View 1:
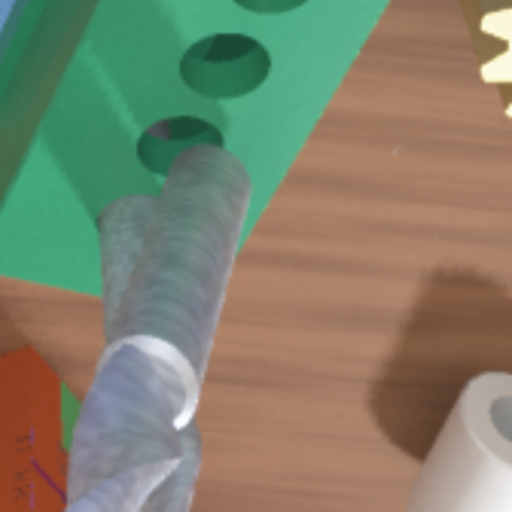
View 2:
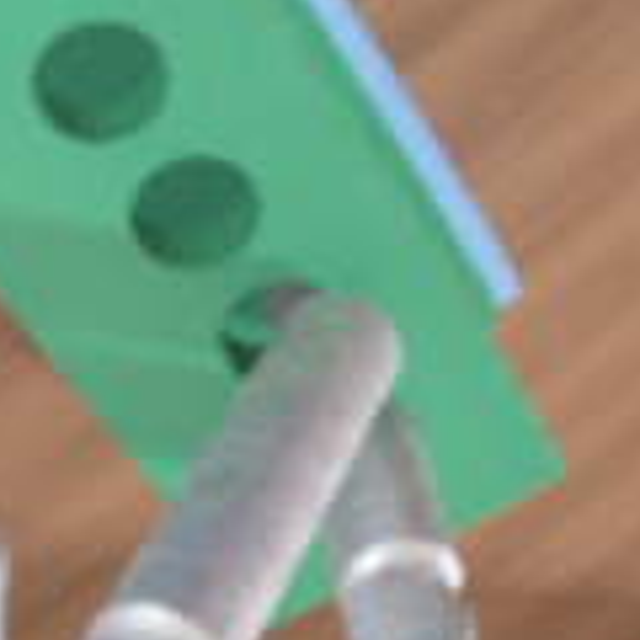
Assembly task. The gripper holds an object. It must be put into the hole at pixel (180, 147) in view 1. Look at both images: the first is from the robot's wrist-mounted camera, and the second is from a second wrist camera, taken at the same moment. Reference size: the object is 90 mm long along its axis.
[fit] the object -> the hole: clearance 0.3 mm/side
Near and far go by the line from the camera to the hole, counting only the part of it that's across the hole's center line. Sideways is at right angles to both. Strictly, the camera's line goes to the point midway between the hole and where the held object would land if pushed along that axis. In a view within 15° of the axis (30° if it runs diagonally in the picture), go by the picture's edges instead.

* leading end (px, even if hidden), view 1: (210, 180)
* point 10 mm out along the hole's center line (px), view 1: (188, 221)
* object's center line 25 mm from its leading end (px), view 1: (173, 298)
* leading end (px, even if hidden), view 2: (344, 339)
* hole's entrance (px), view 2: (281, 333)
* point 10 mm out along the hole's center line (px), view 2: (302, 413)
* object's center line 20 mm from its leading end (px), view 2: (261, 486)
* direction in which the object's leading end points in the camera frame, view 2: [0.49, -0.48, 0.73]
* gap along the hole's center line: 2 mm
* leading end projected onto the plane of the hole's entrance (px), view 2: (340, 325)
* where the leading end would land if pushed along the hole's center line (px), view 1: (208, 167)
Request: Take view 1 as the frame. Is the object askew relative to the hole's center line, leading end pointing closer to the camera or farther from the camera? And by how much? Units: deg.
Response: 25° farther
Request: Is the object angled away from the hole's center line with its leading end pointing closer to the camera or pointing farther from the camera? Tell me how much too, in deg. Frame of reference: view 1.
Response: 25° farther
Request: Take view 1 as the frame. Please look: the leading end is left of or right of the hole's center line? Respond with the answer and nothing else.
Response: right
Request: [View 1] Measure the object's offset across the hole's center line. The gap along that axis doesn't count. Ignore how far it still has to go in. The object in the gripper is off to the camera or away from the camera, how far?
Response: Away from the camera, 4 mm.
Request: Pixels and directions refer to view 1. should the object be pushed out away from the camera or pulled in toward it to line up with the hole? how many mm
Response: pulled in toward the camera, 4 mm
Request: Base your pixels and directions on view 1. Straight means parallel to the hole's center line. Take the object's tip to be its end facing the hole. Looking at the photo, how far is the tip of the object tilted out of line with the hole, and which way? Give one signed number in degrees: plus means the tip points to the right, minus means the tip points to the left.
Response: 12°
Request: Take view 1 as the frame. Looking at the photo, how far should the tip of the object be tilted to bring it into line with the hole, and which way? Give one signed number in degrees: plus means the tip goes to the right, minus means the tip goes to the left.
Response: -12°
